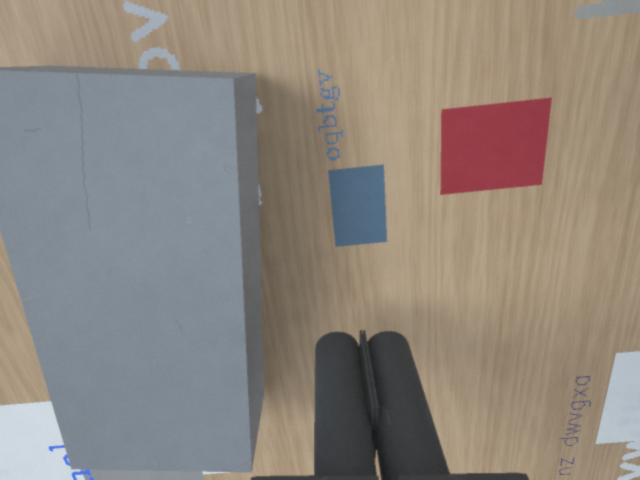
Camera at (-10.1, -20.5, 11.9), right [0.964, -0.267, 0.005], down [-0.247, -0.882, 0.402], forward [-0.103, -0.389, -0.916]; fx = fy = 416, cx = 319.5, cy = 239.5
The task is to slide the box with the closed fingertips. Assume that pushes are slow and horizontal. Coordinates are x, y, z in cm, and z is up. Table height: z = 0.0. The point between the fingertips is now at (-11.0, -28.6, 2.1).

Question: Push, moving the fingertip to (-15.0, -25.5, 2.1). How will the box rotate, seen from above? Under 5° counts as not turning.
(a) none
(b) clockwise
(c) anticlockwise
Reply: a

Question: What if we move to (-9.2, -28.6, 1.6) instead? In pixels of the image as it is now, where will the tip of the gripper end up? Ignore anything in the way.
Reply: (419, 331)
